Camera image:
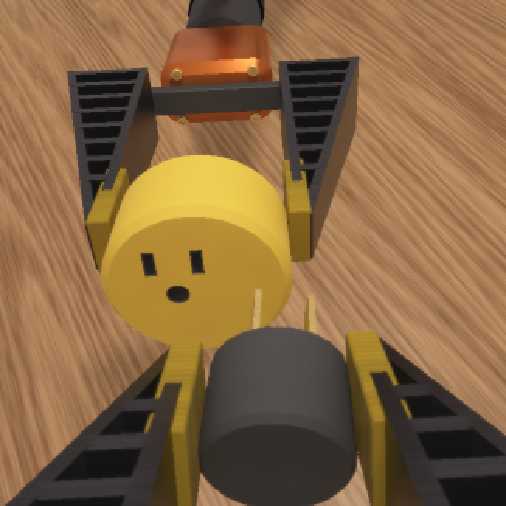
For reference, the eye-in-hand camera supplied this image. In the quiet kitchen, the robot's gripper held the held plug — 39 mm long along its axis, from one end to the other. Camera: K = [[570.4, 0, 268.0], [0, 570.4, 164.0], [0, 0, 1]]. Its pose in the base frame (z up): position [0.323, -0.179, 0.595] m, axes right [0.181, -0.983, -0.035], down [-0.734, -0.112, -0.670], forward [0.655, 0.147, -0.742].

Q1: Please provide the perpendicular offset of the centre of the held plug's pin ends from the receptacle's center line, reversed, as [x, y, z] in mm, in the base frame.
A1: [-6.1, 26.8, 0.3]

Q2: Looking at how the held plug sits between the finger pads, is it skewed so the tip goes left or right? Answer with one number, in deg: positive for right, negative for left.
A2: 4

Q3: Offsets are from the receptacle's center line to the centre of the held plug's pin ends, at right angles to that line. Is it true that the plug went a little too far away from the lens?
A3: No

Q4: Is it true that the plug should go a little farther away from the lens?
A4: Yes

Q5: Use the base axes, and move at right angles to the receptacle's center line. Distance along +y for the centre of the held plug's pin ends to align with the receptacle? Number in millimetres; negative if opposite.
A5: 26.8

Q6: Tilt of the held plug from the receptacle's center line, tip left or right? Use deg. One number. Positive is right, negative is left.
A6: 4

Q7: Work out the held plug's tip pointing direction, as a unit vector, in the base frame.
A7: [0.95, 0.15, -0.29]

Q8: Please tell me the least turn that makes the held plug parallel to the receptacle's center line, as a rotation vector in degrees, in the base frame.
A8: [1, 0, 4]

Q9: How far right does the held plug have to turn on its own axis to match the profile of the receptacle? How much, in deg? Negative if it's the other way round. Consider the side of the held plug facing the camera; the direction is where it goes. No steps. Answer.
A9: -10

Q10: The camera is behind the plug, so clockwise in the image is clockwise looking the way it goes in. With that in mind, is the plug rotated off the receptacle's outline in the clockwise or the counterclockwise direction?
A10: It's rotated off in the clockwise direction.

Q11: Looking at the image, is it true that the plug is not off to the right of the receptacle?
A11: No
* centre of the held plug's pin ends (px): (280, 315)
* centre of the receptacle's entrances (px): (175, 278)
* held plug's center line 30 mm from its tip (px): (277, 426)
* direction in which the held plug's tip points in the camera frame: [0.04, -0.52, 0.85]
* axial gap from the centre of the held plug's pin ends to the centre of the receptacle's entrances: 15.3 mm
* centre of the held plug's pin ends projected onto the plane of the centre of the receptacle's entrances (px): (277, 273)
